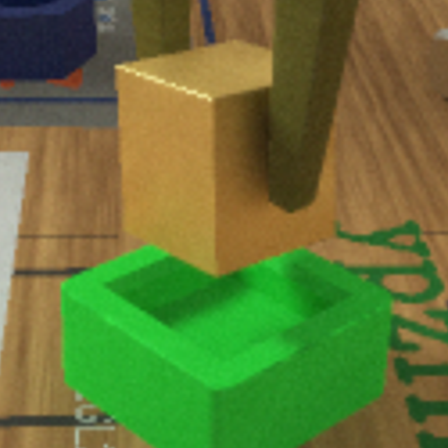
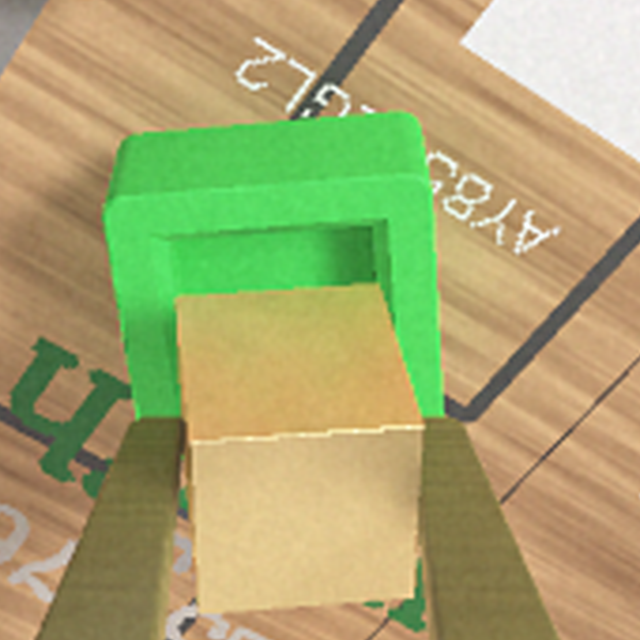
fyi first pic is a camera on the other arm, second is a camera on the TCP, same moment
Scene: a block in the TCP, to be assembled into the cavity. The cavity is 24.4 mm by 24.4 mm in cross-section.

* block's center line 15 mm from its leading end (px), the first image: (226, 140)
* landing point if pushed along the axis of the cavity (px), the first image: (226, 290)
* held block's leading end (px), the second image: (278, 372)
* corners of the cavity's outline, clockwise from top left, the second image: (167, 248), (373, 232), (385, 402), (192, 416)
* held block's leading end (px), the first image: (228, 234)
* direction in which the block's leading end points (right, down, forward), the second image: [-0.08, -0.52, 0.85]
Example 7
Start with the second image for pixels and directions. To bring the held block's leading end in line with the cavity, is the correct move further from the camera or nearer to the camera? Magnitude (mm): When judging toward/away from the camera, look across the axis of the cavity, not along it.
0 mm
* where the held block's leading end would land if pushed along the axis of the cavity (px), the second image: (278, 326)
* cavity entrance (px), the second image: (279, 327)
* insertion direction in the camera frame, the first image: [-0.04, 0.88, 0.47]
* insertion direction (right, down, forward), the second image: [0.04, -0.49, 0.87]
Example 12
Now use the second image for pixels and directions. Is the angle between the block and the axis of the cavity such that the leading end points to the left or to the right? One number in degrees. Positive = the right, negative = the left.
-7
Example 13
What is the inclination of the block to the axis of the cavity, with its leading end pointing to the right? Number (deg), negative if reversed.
-7
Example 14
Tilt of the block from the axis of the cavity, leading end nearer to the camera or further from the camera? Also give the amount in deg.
2° nearer
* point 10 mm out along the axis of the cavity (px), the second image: (278, 373)
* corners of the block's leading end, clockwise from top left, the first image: (124, 231), (239, 196), (334, 236), (216, 278)
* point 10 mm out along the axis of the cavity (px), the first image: (229, 234)
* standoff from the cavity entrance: 10 mm
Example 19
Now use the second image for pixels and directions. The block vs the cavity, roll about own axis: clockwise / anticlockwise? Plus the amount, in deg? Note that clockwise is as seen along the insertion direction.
5° clockwise
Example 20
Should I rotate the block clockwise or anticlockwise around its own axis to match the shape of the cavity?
anticlockwise
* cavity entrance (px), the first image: (227, 290)
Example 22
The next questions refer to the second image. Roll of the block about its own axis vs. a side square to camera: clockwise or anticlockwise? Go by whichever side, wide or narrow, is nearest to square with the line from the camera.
clockwise
